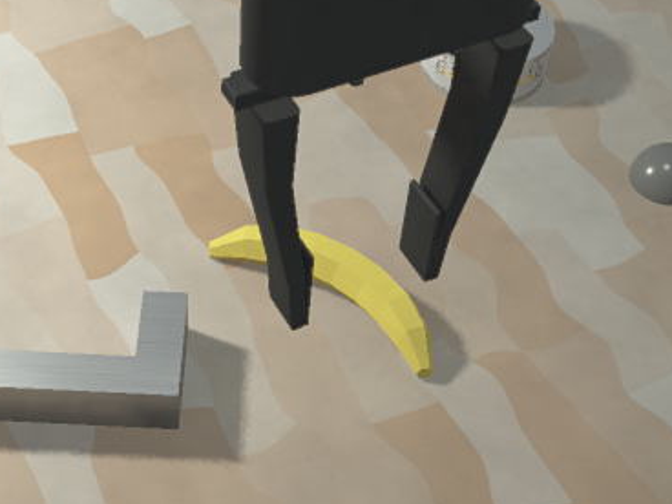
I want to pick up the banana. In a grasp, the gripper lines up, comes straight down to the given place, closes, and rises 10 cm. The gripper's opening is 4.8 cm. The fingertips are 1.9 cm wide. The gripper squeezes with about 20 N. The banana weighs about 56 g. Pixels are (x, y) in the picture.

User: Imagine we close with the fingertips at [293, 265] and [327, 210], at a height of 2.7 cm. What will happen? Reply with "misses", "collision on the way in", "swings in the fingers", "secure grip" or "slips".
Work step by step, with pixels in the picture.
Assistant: Way in: clear.
Between the pads: nothing. They close 0.3 cm short of it.
Answer: misses
